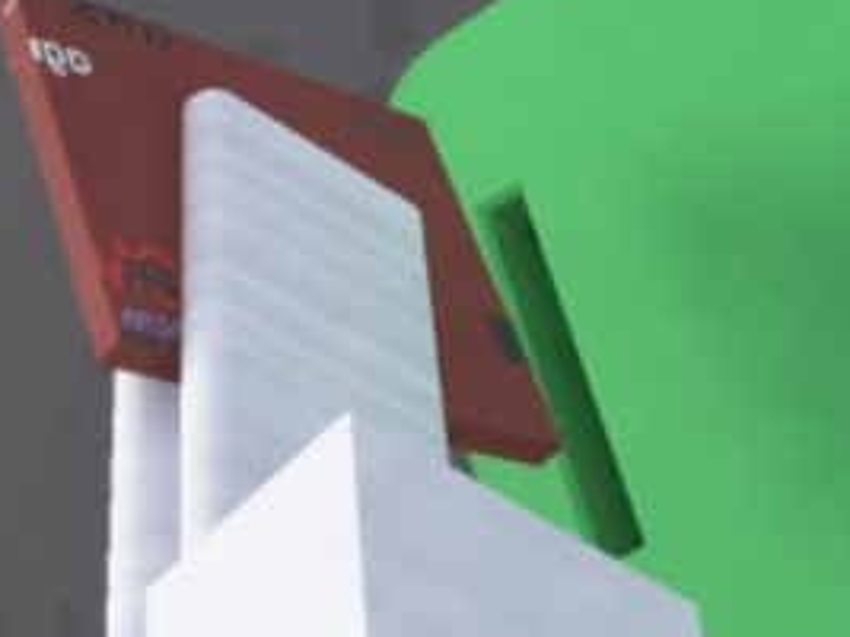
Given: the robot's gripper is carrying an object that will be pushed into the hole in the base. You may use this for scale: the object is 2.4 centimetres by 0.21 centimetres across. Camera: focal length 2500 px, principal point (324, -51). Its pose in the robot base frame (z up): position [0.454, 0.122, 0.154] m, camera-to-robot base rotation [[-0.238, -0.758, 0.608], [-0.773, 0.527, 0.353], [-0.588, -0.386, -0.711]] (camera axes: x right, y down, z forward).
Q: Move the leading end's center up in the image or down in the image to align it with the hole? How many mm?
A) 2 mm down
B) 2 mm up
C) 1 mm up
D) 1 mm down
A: A

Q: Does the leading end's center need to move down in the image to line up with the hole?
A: Yes

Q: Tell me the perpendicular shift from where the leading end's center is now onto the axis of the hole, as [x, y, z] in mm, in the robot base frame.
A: [-2.3, 1.1, 0.0]

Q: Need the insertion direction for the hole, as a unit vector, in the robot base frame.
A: [0.00, 0.00, -1.00]

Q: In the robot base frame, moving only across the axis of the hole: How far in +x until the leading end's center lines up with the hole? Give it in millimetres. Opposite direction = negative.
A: -2

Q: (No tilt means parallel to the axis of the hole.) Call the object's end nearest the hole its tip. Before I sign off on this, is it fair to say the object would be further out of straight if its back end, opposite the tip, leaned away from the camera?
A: Yes

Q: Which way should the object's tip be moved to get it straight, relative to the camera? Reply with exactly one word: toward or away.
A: away

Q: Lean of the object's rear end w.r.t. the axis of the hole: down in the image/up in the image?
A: Down

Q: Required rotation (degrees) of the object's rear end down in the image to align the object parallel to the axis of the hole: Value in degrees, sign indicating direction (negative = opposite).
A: -8

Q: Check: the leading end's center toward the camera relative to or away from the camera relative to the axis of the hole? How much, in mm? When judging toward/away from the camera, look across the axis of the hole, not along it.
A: Away, 1 mm

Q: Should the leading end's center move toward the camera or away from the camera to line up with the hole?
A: Toward

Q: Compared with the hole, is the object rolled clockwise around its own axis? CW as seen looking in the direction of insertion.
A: No
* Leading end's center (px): (481, 285)
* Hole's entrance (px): (557, 368)
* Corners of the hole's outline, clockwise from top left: (481, 211), (518, 188), (642, 543), (600, 565)
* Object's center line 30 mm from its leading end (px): (82, 167)
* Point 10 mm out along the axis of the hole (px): (466, 322)
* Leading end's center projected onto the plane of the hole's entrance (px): (561, 327)
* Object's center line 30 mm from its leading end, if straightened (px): (154, 110)
